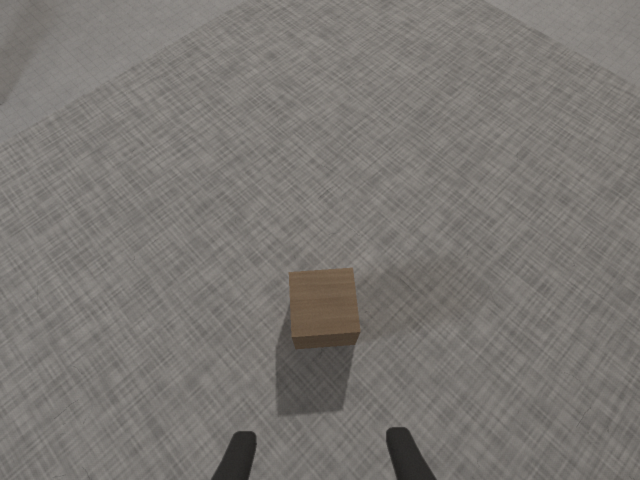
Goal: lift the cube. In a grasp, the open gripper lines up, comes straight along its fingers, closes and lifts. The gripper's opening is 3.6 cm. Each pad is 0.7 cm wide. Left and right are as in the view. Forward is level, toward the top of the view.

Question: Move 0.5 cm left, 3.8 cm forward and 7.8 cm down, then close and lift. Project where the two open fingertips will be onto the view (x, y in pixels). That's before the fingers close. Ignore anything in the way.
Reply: [275, 348] and [347, 347]

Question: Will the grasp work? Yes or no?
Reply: No

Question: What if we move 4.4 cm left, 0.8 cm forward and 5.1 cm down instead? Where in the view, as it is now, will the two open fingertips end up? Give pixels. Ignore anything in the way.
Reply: [167, 413] and [256, 411]

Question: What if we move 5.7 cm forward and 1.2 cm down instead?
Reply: [272, 266] and [370, 264]

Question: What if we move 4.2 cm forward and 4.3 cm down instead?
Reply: [278, 326] and [363, 324]

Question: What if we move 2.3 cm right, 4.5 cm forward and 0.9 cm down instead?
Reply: [335, 294] and [438, 291]

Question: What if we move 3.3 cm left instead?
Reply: [139, 440] and [269, 437]

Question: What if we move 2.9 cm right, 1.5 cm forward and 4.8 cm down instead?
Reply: [347, 394] and [436, 392]
